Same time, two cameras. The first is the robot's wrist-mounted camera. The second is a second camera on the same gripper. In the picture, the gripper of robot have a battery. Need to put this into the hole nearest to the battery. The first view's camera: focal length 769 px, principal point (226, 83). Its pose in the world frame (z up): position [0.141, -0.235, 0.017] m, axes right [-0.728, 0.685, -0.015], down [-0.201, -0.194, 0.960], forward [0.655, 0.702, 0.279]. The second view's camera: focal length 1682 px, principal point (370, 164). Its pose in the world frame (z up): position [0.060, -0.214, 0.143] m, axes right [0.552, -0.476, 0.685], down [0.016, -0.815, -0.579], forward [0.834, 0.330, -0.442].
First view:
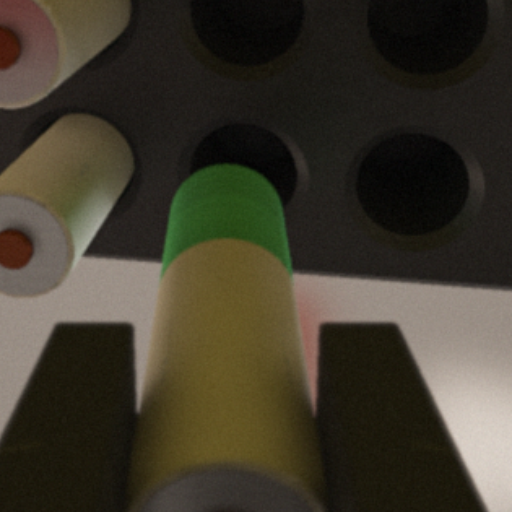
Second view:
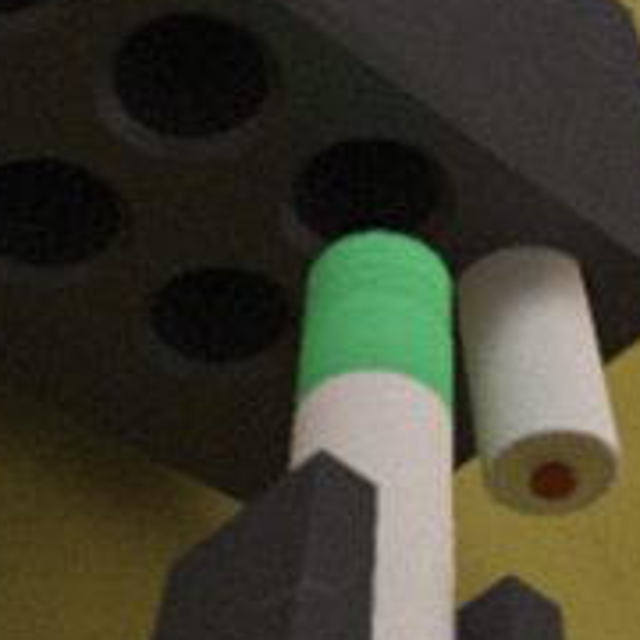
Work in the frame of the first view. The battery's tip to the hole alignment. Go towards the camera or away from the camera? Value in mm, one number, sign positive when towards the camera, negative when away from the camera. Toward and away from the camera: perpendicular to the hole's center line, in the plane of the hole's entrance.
0
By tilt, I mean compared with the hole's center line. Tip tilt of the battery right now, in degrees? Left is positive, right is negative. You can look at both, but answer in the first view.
+7°
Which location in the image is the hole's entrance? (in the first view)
(241, 178)
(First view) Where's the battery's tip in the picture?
(226, 215)
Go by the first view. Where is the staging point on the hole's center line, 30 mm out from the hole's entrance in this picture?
(210, 290)
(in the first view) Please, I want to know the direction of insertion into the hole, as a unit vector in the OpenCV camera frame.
[0.13, -0.27, 0.95]
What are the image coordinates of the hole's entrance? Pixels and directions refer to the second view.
(366, 205)
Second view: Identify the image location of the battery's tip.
(379, 286)
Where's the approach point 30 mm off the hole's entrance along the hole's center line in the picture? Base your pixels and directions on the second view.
(386, 423)
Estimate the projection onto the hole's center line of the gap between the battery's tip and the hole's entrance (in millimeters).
12
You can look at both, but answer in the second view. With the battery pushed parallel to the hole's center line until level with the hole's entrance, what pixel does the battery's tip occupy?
(371, 207)
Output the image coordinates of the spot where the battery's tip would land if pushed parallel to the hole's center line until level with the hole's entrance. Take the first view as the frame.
(237, 178)
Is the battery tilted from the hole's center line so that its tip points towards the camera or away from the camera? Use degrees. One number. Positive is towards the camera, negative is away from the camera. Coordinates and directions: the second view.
-5
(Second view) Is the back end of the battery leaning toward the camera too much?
Yes
